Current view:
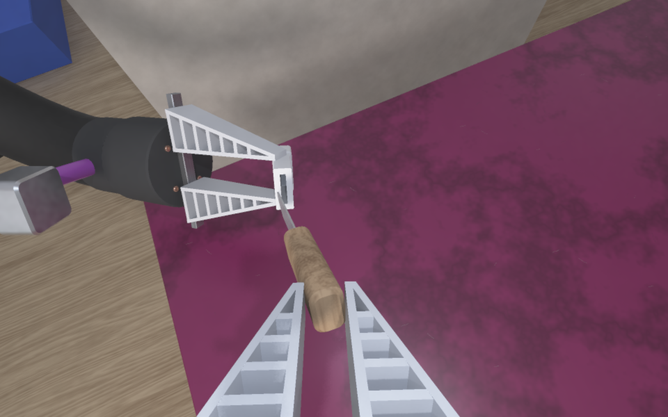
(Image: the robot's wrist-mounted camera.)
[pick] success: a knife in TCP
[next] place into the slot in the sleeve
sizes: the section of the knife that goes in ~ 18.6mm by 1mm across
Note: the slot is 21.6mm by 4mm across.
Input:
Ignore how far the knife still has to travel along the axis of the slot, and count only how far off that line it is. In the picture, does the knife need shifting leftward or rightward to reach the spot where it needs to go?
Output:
It needs shifting rightward.
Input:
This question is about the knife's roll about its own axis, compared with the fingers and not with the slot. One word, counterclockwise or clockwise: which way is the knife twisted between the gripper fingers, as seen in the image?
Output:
counterclockwise
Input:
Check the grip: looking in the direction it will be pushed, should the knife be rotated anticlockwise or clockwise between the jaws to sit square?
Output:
It should be rotated clockwise between the jaws.
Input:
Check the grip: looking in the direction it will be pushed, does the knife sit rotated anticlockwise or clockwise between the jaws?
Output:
It sits rotated anticlockwise between the jaws.
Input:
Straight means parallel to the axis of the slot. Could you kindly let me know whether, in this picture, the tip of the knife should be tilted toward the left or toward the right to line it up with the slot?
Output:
The tip should be tilted toward the right.
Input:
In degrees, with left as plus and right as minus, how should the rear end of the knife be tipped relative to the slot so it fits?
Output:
+9°
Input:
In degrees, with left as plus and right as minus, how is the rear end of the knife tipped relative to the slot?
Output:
-9°
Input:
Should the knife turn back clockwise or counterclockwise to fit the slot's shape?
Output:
clockwise
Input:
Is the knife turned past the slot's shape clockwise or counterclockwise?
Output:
counterclockwise
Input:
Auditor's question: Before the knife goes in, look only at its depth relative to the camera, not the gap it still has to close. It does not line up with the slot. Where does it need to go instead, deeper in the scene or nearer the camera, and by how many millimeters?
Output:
Nearer the camera, 5.9 mm
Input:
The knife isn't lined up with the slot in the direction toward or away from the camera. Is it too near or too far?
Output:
Too far
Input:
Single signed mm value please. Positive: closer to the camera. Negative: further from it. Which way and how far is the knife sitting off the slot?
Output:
-5.9
